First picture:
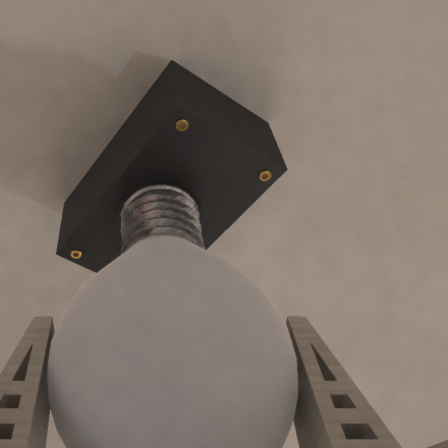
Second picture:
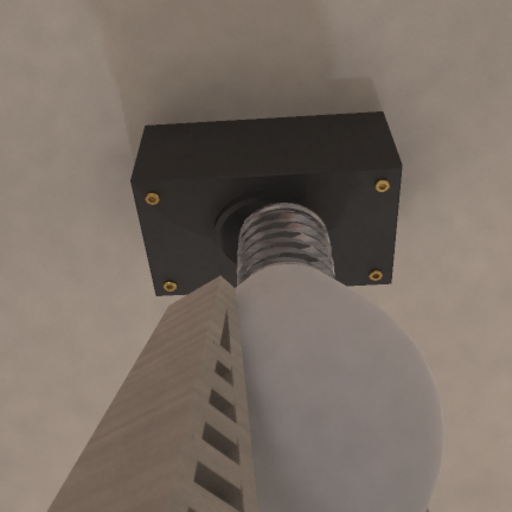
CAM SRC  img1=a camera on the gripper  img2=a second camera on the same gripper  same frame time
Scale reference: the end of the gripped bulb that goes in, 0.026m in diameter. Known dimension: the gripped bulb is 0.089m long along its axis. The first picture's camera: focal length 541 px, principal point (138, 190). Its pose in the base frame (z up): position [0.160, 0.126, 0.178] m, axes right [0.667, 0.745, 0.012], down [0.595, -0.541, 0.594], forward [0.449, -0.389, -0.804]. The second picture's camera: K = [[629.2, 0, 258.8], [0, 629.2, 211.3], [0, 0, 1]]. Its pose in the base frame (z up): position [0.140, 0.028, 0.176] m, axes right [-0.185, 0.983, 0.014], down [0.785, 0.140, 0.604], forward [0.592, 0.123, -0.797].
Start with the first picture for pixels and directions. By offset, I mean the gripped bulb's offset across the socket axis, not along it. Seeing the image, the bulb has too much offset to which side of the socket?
The right
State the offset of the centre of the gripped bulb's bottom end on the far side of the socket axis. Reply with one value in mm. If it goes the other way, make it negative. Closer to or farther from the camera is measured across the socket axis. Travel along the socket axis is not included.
-6
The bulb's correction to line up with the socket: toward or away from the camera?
Away
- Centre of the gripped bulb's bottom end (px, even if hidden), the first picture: (159, 213)
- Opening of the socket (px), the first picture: (158, 220)
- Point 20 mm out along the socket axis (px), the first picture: (161, 261)
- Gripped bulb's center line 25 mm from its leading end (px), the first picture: (163, 267)
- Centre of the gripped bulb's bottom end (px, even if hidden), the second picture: (283, 236)
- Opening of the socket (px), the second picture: (264, 238)
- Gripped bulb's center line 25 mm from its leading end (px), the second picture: (287, 299)
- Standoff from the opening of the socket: 4 mm
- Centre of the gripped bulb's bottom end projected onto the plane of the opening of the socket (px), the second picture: (282, 228)
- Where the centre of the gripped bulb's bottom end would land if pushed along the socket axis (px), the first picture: (159, 206)
